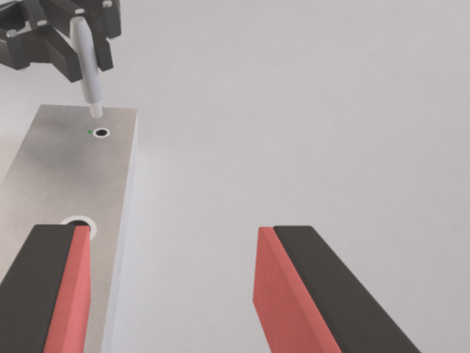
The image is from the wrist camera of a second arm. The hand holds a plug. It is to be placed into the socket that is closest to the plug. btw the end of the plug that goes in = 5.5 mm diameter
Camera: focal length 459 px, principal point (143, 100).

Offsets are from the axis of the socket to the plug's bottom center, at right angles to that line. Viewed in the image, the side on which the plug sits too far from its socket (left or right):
Left
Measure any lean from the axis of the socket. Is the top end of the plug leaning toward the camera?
Yes
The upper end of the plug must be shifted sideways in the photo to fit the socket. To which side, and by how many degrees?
Right, 7°
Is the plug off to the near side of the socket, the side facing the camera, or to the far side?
far
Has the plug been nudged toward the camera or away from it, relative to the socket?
Away from it
